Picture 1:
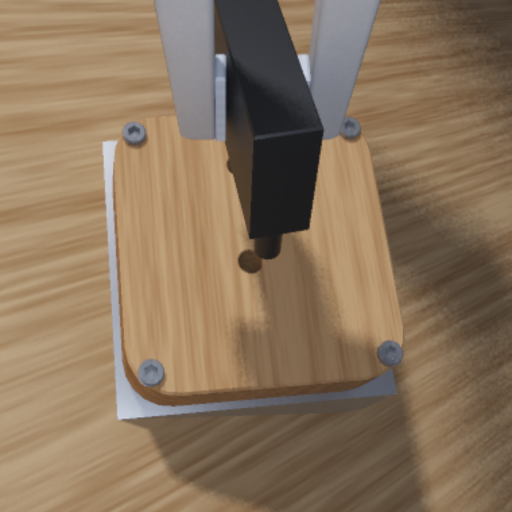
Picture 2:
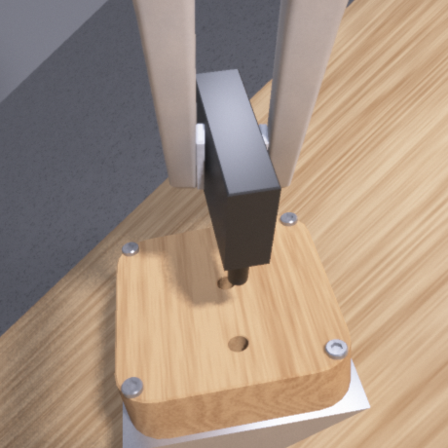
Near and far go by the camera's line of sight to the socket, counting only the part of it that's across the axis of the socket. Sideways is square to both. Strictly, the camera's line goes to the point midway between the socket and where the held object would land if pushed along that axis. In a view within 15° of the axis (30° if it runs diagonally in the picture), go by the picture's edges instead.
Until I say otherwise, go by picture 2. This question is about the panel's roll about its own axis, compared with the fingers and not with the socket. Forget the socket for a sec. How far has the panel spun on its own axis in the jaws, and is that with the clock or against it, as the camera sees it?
11 degrees against the clock
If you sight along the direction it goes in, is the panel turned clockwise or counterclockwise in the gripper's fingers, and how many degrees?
Counterclockwise, 11 degrees
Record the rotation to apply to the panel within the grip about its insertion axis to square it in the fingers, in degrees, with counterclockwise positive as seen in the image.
-11°
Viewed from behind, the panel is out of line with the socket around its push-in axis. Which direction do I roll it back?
Clockwise
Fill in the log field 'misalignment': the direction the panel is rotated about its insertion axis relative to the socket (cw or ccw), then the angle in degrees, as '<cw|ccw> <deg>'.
ccw 4
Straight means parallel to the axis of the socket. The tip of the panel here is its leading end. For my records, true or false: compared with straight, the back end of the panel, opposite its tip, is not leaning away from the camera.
True
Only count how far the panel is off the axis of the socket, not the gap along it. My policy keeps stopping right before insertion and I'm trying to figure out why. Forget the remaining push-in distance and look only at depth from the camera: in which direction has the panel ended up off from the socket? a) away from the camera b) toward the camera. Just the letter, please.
a
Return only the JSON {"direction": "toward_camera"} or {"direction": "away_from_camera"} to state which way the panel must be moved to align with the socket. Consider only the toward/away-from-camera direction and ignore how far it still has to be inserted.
{"direction": "toward_camera"}
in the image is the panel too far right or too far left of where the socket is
too far right
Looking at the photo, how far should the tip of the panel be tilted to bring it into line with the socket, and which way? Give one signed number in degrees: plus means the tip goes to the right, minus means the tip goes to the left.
7°
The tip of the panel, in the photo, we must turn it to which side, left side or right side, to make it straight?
right
